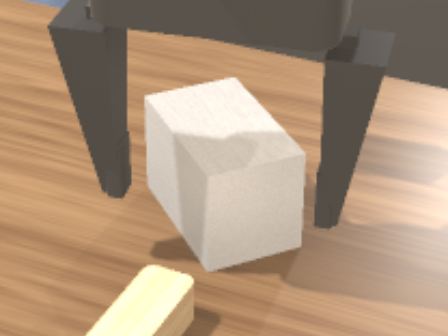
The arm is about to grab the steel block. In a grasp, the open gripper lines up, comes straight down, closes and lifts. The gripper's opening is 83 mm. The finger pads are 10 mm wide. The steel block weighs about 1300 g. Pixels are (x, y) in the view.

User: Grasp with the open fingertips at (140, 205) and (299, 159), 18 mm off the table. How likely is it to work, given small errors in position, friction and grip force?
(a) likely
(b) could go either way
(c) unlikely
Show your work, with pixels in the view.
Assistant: Way in: clear.
The fingers overlap it by 32 mm from their tips.
Width at the pads: 46 mm
Once gripped, the pads press on it head-on.
Weight: about 1300 g
Center of mass: (221, 170), 2 mm horizontally from the middle of where it's gripped
The pads can hold that.
Answer: a
